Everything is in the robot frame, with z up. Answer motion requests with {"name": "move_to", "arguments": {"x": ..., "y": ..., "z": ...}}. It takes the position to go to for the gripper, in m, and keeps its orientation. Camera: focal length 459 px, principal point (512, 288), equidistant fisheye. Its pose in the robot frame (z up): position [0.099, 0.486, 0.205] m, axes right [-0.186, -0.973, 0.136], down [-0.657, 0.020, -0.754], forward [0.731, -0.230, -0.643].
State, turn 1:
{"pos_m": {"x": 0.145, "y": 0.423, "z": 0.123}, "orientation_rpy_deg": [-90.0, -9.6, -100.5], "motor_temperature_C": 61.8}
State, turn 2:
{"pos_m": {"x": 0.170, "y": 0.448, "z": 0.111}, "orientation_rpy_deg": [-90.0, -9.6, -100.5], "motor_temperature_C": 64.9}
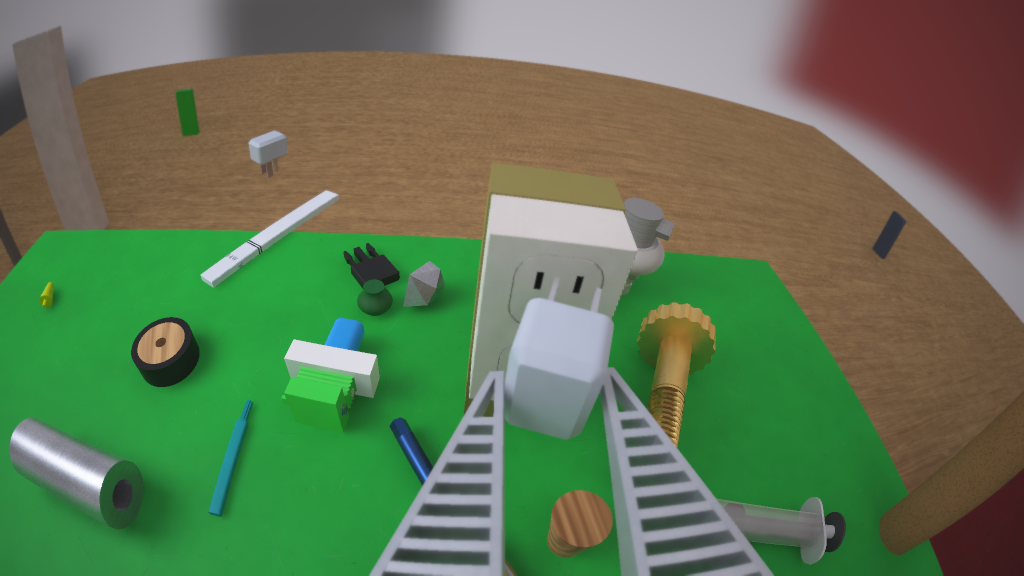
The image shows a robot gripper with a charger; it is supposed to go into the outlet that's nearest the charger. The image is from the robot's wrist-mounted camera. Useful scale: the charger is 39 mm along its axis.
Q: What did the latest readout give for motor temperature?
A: 64.9 C

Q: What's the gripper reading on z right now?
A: 0.111 m

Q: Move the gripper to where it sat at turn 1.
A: {"name": "move_to", "arguments": {"x": 0.145, "y": 0.423, "z": 0.123}}
